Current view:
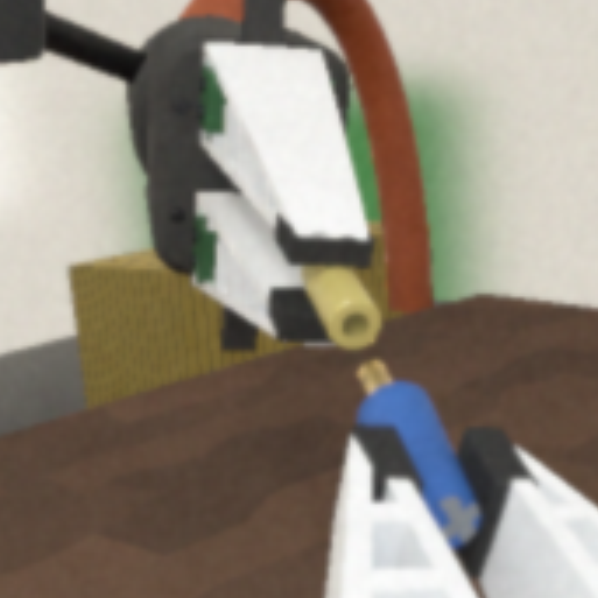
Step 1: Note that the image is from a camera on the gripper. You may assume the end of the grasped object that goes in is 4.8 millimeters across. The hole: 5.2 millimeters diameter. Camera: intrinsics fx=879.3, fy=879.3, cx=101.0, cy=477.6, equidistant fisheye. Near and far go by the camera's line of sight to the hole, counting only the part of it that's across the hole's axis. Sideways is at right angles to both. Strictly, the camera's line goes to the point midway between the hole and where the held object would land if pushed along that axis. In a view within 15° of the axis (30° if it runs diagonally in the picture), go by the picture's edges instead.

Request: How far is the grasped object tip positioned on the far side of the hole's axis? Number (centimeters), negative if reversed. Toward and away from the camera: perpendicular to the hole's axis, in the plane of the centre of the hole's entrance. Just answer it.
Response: 0.39
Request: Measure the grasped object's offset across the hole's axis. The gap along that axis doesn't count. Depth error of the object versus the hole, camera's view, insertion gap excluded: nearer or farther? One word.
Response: farther
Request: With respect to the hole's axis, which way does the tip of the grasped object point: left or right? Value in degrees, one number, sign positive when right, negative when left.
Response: 0.1
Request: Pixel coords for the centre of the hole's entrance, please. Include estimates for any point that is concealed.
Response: (355, 325)
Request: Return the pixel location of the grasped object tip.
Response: (371, 371)
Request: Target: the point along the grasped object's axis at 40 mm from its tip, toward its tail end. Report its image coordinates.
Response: (442, 509)
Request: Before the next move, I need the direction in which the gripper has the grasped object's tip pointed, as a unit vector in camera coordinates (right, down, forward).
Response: [0.00, -0.57, 0.82]
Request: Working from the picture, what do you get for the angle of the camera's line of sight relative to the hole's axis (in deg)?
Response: 29.3°
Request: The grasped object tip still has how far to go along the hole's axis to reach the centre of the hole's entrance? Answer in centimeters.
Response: 1.03 cm
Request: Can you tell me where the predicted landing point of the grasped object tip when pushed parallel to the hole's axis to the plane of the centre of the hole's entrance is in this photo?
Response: (357, 345)
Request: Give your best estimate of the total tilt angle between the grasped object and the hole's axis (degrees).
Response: 0.1°
